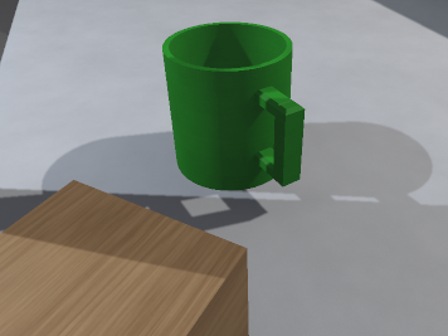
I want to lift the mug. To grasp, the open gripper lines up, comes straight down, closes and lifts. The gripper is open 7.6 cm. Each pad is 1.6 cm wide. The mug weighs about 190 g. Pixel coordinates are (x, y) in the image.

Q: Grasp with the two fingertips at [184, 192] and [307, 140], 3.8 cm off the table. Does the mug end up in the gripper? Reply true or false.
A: true
